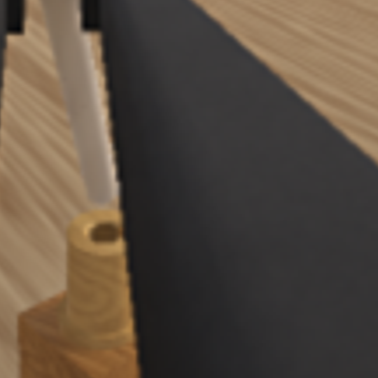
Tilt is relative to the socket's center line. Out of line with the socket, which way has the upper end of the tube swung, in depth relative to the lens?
Toward the lens

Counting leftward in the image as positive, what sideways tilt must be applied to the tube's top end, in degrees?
-7°

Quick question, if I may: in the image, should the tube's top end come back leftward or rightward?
It should come back 7° rightward.

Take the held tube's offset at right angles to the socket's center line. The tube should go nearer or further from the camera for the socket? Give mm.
Nearer, 4.1 mm.

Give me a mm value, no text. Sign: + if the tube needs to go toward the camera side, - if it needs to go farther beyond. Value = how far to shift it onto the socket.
4.1
